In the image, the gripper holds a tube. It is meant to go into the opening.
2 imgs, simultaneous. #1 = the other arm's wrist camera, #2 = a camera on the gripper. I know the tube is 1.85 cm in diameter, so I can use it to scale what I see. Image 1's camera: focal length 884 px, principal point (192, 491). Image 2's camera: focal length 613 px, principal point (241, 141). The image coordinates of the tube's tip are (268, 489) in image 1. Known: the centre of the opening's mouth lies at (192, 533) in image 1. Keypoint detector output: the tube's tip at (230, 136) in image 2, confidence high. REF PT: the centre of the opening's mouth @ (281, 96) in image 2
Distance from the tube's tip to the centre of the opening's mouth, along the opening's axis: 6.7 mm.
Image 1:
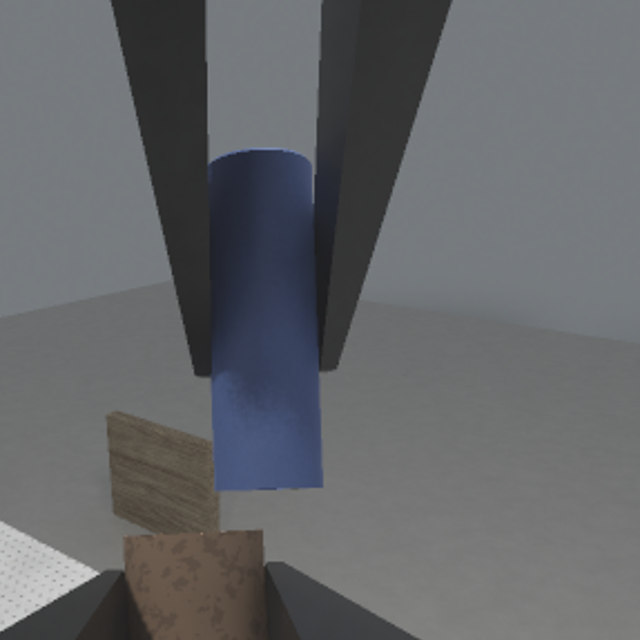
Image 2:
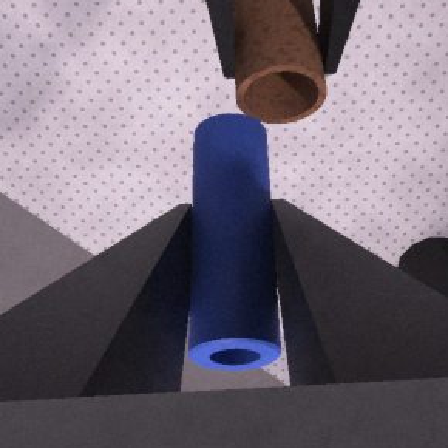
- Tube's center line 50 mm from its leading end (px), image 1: (258, 197)
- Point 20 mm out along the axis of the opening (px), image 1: (187, 410)
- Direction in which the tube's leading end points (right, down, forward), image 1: [0.03, 1.00, -0.01]
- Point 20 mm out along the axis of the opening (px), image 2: (288, 163)
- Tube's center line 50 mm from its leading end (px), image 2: (234, 331)
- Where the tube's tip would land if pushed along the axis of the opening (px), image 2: (229, 115)
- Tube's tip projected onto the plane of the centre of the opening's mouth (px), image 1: (270, 528)

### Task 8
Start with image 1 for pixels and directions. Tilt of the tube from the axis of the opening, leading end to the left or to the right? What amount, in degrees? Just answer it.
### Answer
Left, 1°

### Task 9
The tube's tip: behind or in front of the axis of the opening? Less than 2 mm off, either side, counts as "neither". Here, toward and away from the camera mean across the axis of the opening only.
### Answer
Behind

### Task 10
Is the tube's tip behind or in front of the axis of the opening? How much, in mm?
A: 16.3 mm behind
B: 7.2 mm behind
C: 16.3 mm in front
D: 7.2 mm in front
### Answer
B

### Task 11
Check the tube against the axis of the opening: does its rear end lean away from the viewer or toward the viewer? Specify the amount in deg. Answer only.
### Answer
Toward, 1°
